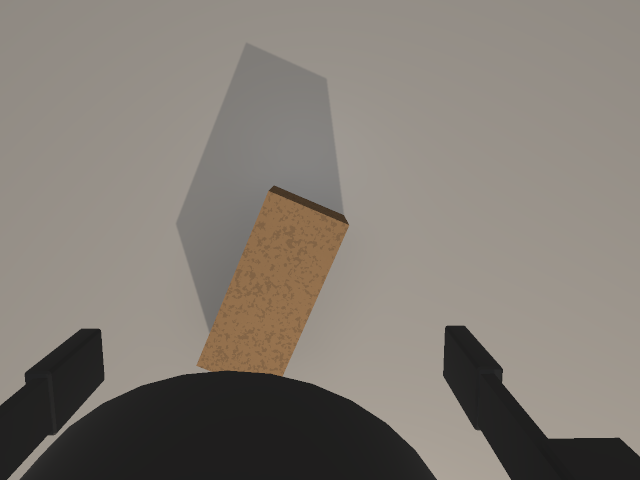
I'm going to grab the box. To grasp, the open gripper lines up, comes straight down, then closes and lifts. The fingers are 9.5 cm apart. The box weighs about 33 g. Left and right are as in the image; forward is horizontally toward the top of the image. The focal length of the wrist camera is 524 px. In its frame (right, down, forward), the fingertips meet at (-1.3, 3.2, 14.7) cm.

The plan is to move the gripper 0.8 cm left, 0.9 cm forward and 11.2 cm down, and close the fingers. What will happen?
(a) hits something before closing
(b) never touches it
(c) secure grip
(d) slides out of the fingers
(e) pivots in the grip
c

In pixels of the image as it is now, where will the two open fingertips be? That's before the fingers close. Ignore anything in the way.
(174, 248) and (370, 247)

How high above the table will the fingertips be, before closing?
1.9 cm

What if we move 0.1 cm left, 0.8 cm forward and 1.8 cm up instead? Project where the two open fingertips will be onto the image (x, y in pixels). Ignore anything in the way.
(68, 351) and (459, 347)

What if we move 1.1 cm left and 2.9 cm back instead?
(71, 449) and (402, 445)
